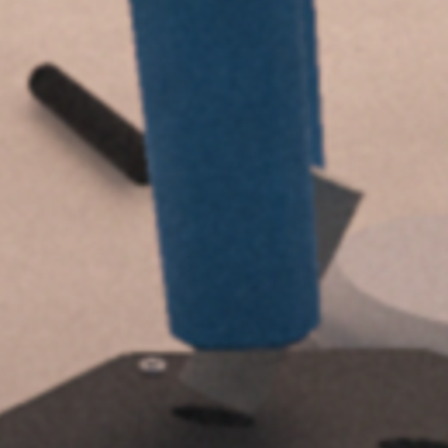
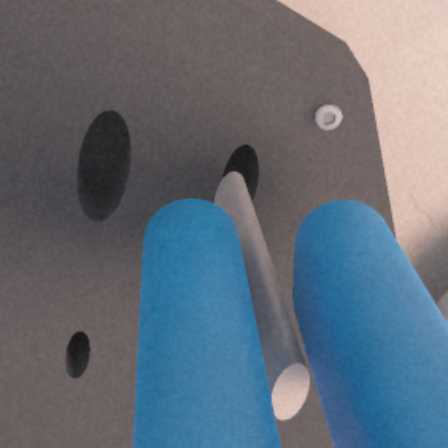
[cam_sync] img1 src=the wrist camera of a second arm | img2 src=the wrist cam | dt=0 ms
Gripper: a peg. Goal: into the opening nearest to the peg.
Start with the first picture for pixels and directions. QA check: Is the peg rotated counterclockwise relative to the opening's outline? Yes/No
Yes
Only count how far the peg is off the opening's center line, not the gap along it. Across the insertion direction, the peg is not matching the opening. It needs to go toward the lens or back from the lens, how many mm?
Back from the lens, 1.8 mm.
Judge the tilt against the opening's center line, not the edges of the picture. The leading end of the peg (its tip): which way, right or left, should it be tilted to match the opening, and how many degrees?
Right, 21°
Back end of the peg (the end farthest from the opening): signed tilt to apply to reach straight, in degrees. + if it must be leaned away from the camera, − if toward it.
-7°
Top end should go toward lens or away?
toward
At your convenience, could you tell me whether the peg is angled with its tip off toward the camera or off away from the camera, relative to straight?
Toward
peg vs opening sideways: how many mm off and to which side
0.7 mm, right
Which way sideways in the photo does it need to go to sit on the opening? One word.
left
